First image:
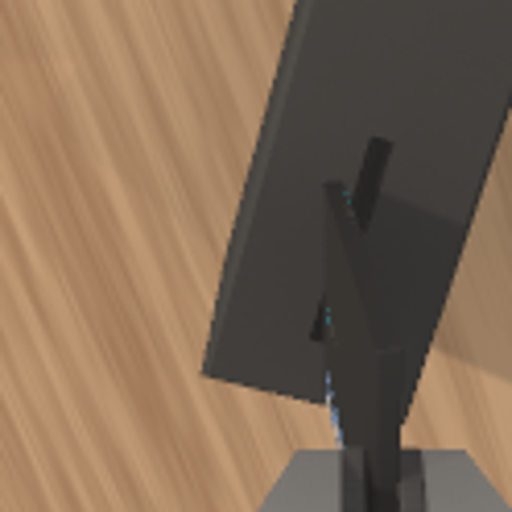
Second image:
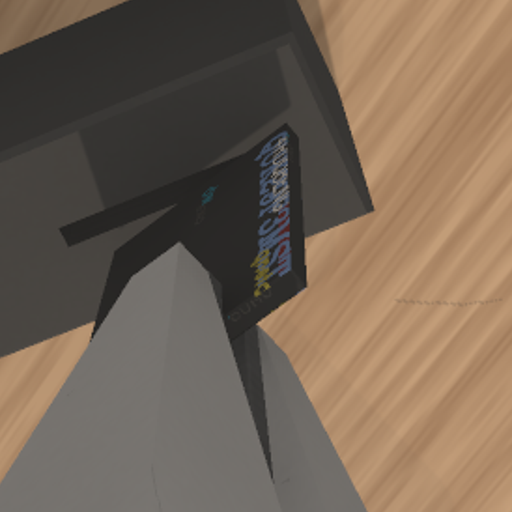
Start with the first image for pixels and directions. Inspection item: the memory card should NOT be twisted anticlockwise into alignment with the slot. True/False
True

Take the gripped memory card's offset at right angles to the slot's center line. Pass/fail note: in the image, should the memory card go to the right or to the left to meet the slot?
To the right

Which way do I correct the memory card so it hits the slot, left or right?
right

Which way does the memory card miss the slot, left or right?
left

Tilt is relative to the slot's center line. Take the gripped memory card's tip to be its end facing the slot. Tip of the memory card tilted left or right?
Left

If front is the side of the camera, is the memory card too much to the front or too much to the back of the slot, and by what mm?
Too much to the back, 4.2 mm.

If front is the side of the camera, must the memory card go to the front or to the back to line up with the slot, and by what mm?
To the front, 4.2 mm.
